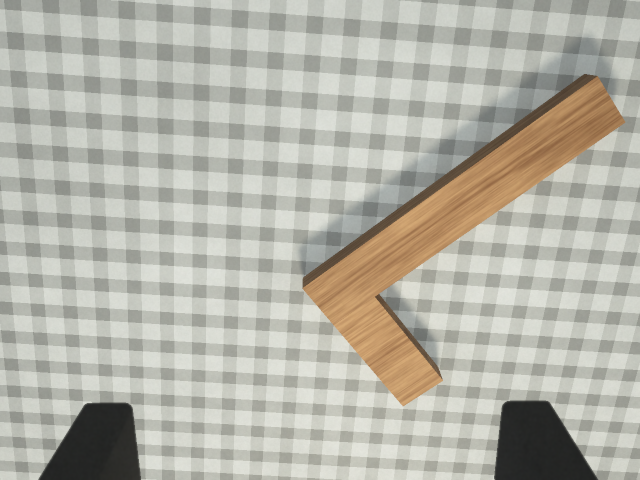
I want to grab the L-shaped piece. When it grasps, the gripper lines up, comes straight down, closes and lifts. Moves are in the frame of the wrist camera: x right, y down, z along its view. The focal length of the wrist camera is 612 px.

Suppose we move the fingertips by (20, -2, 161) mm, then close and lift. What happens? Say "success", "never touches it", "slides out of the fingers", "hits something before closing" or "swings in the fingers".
success

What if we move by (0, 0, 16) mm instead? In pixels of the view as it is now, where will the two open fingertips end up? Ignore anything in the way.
(162, 412) and (472, 411)

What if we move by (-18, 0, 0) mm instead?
(32, 443) and (392, 441)

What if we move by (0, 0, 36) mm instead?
(185, 389) and (451, 387)
